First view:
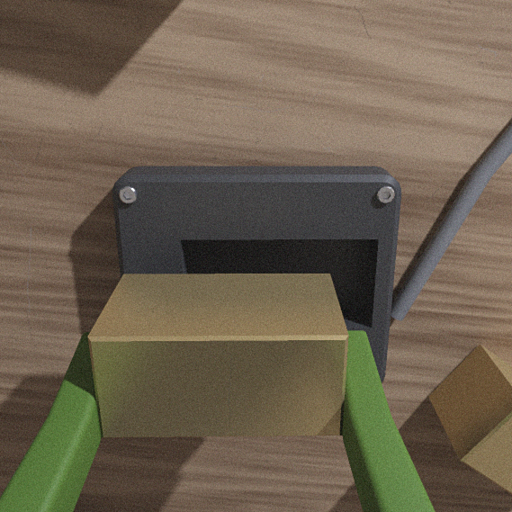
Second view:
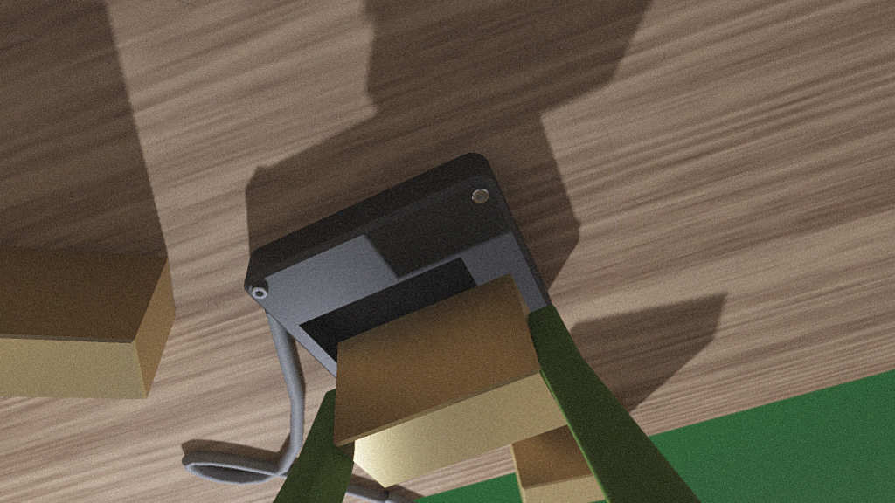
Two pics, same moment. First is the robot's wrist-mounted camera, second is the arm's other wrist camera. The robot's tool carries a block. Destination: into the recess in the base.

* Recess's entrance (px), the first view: (279, 285)
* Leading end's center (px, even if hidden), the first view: (228, 316)
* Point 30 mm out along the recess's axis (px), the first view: (283, 329)
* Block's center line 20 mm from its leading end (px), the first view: (224, 352)
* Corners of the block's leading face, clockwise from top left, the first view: (127, 275), (326, 274), (323, 354), (135, 355)
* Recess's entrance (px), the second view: (398, 318)
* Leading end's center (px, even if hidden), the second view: (440, 333)
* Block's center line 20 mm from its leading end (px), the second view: (447, 384)
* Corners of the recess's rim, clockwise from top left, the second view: (298, 324), (460, 256), (493, 313), (345, 371)
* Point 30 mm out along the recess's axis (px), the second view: (404, 390)
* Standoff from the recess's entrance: 16.2 mm
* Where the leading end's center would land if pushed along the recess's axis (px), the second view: (434, 297)
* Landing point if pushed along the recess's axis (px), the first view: (231, 293)

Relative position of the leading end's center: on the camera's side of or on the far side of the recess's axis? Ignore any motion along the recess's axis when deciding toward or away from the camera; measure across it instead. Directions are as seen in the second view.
Camera's side

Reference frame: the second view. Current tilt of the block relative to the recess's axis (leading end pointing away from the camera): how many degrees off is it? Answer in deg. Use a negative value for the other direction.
+1

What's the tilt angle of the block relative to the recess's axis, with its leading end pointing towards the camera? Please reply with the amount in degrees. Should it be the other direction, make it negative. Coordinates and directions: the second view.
-1

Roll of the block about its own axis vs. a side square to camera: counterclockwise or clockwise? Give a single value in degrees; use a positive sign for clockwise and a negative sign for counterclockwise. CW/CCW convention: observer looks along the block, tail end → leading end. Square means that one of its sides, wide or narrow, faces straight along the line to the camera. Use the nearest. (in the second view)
-19

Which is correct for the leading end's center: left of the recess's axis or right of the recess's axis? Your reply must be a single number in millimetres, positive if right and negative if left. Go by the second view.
+13.4

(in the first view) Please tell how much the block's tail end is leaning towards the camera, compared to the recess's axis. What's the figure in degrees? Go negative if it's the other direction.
-1

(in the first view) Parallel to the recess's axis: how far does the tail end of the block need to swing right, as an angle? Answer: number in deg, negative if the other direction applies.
0
